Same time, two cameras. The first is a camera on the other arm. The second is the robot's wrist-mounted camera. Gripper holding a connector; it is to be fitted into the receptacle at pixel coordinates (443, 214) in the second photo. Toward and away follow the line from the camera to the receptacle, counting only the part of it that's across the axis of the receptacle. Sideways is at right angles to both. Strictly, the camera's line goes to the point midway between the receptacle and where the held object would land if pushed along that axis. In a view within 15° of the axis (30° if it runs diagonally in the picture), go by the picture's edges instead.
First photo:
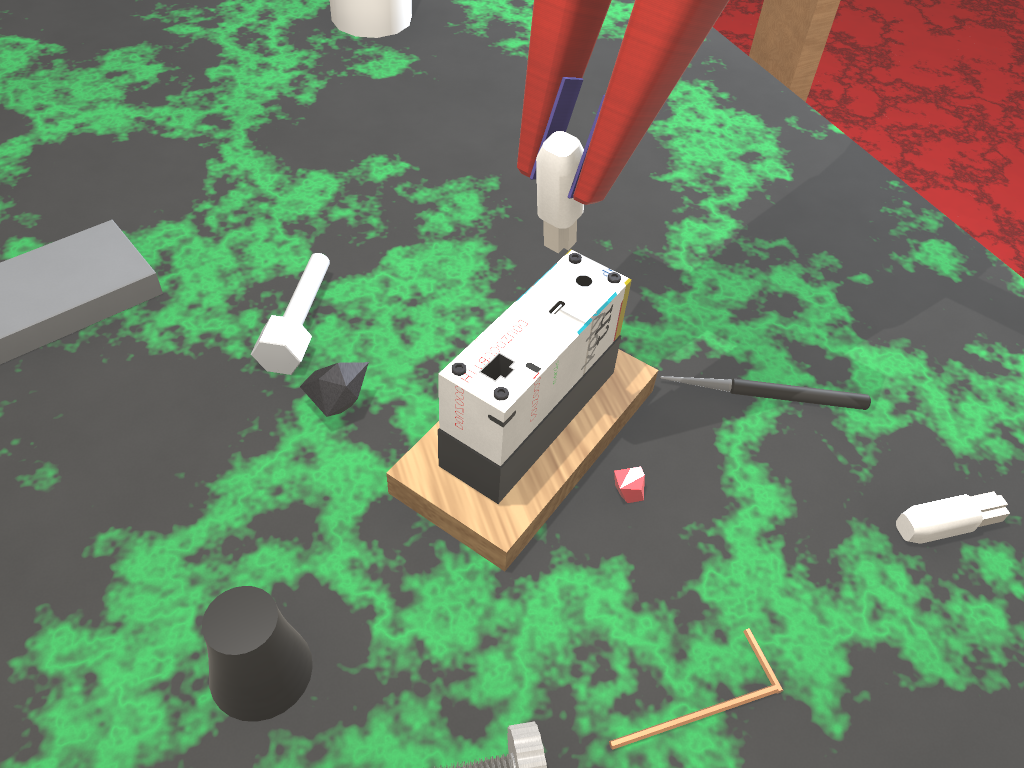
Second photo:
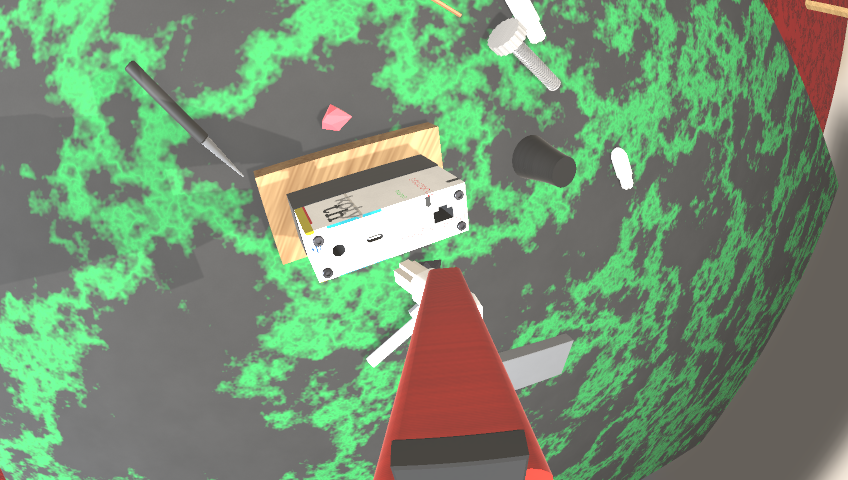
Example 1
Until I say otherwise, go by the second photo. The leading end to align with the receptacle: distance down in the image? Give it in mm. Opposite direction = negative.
-34
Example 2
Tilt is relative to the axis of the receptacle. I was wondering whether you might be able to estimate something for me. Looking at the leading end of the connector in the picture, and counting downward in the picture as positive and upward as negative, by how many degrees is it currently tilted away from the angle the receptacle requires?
+10°
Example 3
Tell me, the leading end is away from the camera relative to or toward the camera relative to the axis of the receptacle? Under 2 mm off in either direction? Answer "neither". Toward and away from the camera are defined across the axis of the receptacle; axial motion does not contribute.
toward
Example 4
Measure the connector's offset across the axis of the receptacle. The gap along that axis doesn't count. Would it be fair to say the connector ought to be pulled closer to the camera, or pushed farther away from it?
pushed
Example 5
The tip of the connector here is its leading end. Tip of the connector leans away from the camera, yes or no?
No
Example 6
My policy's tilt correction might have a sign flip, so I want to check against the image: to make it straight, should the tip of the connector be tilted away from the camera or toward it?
The tip should be tilted away from the camera.
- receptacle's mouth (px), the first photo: [497, 366]
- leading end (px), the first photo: [560, 240]
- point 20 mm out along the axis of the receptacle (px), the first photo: [499, 329]
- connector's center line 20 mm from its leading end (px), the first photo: [560, 202]
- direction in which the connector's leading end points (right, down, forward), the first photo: [0.04, 0.52, 0.85]
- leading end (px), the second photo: [405, 271]
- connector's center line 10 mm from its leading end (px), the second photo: [417, 280]
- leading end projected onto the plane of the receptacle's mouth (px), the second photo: [378, 238]
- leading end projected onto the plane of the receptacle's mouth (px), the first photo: [552, 308]
